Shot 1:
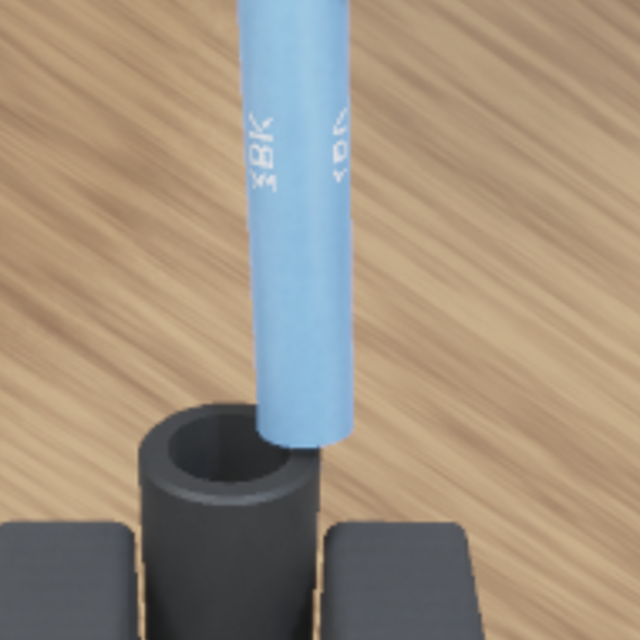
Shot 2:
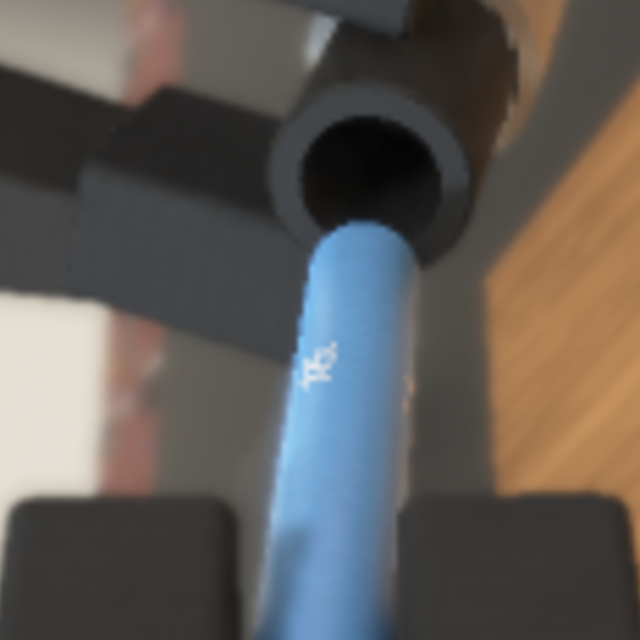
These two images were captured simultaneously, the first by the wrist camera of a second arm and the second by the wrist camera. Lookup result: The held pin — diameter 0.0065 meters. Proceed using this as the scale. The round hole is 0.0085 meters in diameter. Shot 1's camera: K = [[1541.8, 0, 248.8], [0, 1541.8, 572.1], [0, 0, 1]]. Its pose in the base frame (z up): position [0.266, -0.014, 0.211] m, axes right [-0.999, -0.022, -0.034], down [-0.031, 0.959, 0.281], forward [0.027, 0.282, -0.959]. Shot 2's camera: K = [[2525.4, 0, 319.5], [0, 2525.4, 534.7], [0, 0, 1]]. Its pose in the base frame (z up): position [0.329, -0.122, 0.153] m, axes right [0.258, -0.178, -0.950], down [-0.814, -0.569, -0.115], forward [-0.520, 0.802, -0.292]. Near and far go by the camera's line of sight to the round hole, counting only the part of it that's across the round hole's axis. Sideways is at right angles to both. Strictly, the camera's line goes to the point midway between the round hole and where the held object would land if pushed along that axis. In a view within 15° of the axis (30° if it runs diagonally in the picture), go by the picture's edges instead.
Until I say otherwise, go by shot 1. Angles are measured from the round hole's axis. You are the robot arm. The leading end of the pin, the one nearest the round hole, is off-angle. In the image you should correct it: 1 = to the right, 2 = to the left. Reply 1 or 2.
2
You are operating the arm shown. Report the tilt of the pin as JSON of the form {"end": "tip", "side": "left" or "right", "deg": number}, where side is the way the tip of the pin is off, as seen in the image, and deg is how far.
{"end": "tip", "side": "right", "deg": 3}
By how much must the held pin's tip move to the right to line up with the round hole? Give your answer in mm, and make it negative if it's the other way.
-5
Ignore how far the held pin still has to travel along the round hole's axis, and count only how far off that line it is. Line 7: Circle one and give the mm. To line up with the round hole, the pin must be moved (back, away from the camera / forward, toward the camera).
Forward, toward the camera, 1 mm
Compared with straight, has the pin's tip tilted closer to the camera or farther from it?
Closer to the camera.
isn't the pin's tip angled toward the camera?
yes
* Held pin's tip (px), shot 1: (306,426)
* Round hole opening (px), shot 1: (229,447)
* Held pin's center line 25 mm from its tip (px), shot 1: (293,43)
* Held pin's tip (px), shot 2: (364,274)
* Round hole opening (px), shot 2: (370,184)
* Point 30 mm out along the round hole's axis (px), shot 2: (270,415)
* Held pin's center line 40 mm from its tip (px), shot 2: (328,612)
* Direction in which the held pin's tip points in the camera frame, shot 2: [0.06, -0.47, 0.88]
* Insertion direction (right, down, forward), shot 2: [0.18, -0.49, 0.85]
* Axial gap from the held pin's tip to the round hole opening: 1 mm
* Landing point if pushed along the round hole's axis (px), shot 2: (367,267)
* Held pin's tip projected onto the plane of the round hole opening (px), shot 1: (305,439)
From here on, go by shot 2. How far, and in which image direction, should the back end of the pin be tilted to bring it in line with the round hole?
6° to the left
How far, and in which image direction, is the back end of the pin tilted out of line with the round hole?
6° to the right
